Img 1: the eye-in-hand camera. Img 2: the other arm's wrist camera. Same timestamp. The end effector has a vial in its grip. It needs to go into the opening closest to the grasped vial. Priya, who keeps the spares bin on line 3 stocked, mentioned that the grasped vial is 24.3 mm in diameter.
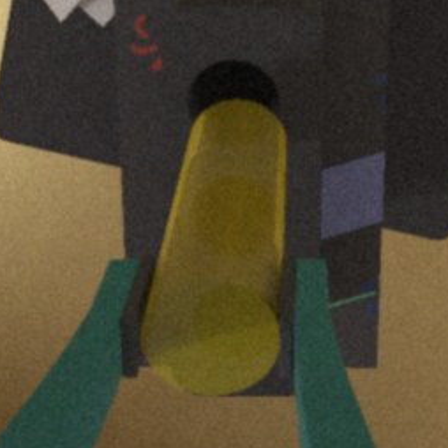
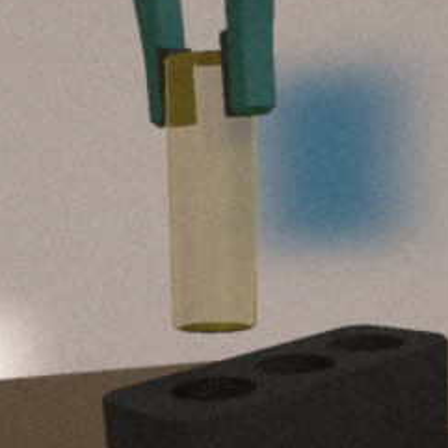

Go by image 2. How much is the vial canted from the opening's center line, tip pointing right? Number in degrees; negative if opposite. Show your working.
Tip at x=214, y=327
50 mm back along its center line: x=210, y=150
If it were straight, that would be at x=201, y=150
The difference has a component of 9.6 px right
At about 3.61 px/mm, that's 9.6 / 3.61 = 2.7 mm
Its rear end leans asin(2.7 / 50) = 3° that way, so its tip points left
Answer: -3
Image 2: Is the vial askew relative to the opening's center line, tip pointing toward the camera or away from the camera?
Toward
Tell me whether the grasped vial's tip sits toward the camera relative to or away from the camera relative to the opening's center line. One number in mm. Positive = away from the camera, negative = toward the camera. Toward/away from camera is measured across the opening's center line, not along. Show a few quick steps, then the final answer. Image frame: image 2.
Image 2: tip at x=214, y=327, opening at x=213, y=388
Image 1: tip at x=238, y=142, opening at x=233, y=103
Let g be the gap along the axis, d the offset away from image 2's camera, and s the offset to the right in image 2
s ≈ 1.5 mm
In image 2 it looks 17.4 mm out along the axis: 0.96 g + 0.27 d = 17.4
In image 1 it looks 3.3 mm across the axis (right is positive): 0.88 d - 0.47 s = 3.3
Solving: g = 16.8 mm, d = 4.6 mm
Answer: 4.6
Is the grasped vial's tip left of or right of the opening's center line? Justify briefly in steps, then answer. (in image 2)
Tip at x=214, y=327, opening at x=213, y=388
Gap along the axis ≈ 16.8 mm
Pushed straight in, it lands at x=218, y=383
Its miss has a component of 5.2 px right
Scale that way ≈ 3.46 px/mm
Offset = 5.2 / 3.46 = 1.5 mm
Answer: Right
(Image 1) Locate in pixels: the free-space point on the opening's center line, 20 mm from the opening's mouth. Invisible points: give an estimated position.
x=227, y=131
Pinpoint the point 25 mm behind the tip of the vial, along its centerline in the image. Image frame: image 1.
x=231, y=192
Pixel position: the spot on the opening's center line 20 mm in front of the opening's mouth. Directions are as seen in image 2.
x=208, y=319
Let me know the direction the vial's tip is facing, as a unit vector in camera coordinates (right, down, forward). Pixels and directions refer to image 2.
[0.03, 0.99, 0.14]
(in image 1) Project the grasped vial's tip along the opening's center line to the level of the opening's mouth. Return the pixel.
x=242, y=117
